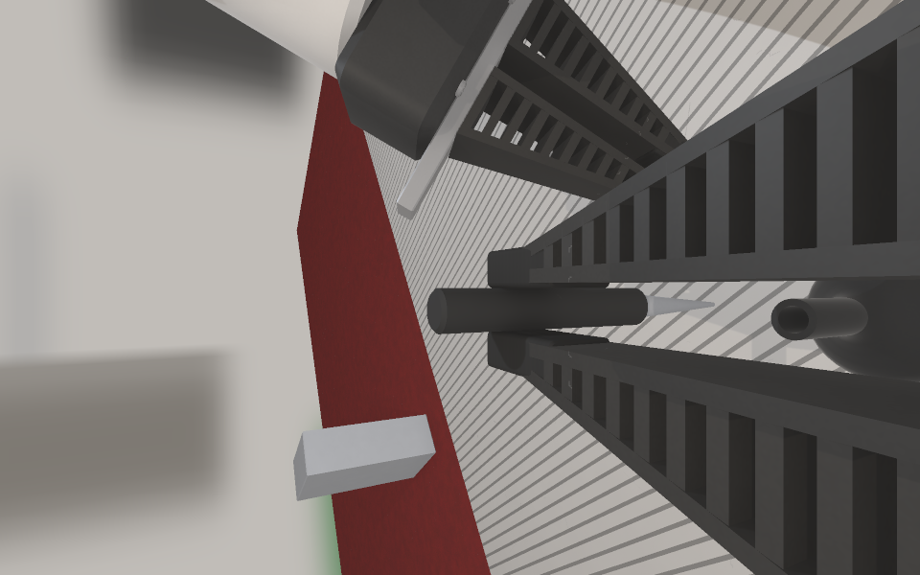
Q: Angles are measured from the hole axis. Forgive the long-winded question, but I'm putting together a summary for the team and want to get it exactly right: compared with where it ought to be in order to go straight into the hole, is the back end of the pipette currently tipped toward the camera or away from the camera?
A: Away

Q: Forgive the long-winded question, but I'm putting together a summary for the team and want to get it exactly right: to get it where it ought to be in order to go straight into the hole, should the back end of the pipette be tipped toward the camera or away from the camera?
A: Toward

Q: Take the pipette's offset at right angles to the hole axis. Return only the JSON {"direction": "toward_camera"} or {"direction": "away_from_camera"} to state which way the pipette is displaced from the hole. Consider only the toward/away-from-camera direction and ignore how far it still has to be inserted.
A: {"direction": "away_from_camera"}

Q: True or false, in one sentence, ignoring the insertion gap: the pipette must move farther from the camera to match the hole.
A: False, it must not move farther from the camera.

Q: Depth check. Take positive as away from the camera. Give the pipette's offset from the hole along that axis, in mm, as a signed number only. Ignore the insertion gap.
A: +7.4

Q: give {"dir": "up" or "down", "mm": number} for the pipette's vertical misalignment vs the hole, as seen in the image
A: {"dir": "up", "mm": 6.1}

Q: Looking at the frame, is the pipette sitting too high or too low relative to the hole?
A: Too high
